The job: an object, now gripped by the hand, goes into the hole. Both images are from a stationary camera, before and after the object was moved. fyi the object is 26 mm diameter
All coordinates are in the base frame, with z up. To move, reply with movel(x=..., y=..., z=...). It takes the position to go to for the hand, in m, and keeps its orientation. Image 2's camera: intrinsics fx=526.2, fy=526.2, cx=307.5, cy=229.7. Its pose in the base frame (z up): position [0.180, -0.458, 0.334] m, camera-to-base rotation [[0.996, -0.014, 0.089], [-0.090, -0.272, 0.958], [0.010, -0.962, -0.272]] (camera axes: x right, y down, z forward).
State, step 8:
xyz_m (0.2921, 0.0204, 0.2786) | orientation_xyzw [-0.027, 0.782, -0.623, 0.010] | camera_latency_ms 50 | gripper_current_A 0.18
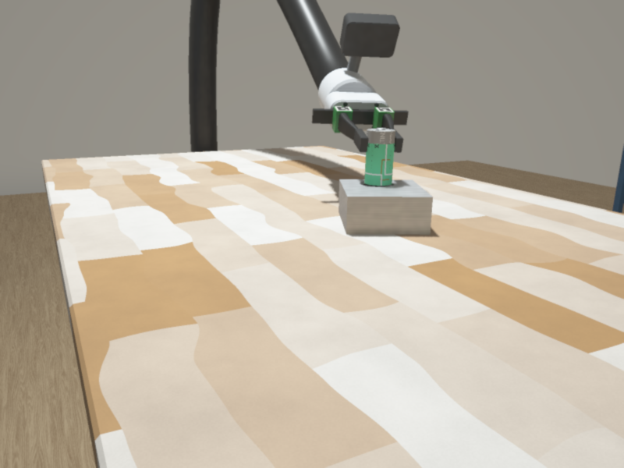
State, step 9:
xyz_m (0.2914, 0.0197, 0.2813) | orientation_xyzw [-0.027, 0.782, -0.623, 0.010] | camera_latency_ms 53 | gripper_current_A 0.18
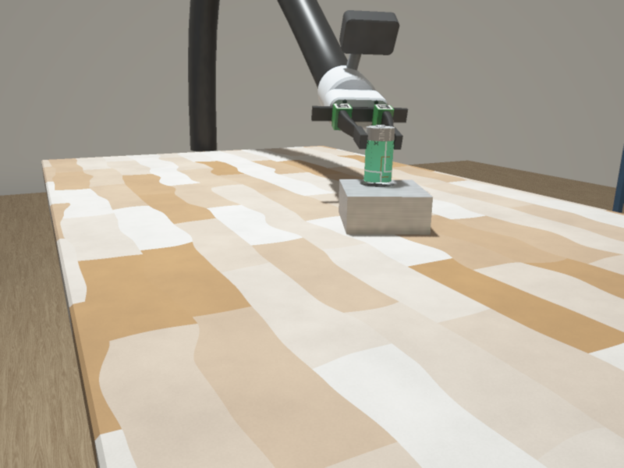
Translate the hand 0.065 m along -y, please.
movel(x=0.2914, y=-0.0453, z=0.2813)
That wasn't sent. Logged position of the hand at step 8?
(0.2921, 0.0204, 0.2786)
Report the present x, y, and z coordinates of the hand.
(0.2914, 0.0197, 0.2813)
